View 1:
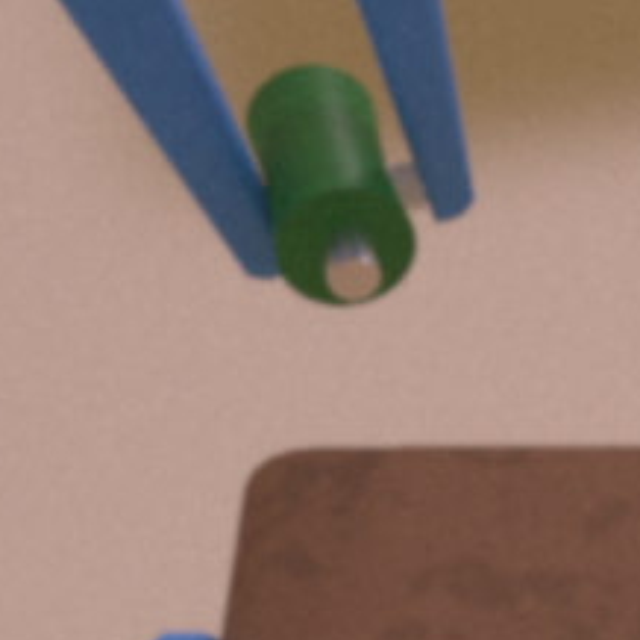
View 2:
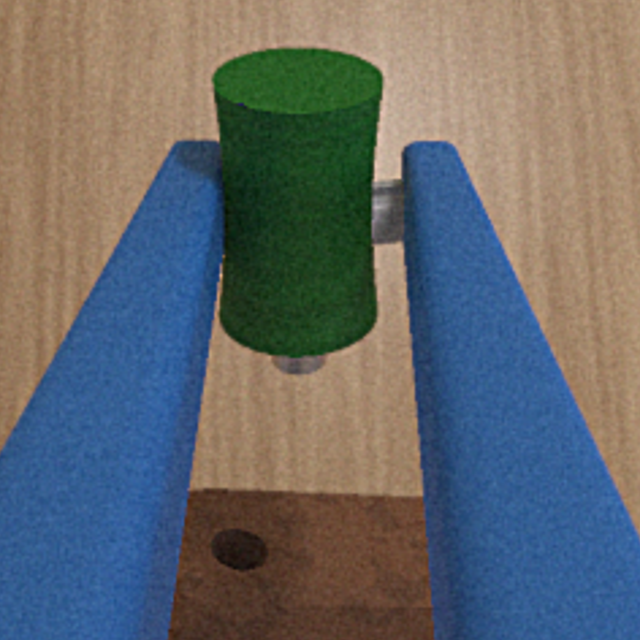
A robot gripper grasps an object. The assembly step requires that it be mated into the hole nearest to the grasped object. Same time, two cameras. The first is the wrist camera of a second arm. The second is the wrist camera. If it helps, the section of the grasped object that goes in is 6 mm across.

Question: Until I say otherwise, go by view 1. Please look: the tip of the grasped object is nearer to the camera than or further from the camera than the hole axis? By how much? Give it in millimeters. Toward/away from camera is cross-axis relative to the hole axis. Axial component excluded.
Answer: Nearer, 2.4 mm

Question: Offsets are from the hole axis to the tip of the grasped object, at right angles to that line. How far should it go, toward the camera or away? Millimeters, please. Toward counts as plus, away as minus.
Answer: -2.4 mm

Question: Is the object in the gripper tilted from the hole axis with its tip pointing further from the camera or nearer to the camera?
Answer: Nearer

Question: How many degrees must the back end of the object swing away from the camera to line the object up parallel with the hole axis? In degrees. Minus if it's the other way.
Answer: -5.3

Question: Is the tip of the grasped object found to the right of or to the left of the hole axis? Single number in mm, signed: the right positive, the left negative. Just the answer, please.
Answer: -1.1

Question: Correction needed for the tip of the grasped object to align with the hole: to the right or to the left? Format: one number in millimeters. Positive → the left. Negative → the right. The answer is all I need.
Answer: -1.1

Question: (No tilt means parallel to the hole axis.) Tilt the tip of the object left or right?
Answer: Left

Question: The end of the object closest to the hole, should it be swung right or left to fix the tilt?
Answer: It should be swung left.

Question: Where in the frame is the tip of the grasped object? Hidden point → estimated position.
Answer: (355, 280)

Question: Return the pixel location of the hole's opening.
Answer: (343, 481)

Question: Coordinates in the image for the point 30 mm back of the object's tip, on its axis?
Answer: (315, 135)

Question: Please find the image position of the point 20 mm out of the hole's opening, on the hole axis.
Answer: (357, 348)

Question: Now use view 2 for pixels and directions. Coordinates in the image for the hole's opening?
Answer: (239, 549)

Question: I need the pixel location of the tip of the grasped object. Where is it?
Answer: (299, 359)

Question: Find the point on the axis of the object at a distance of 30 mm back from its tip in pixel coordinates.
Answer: (298, 102)

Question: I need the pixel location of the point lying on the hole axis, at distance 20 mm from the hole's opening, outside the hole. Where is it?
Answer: (281, 409)

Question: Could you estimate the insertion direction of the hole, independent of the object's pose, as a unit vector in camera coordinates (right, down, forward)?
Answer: [-0.29, 0.89, 0.36]

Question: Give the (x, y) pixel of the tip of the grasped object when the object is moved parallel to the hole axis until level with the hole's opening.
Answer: (237, 565)

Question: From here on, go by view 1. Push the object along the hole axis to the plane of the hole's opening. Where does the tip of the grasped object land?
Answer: (334, 465)

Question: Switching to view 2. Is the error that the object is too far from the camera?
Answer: No

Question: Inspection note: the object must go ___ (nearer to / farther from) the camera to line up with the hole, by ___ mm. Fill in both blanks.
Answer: Farther from, 2.6 mm
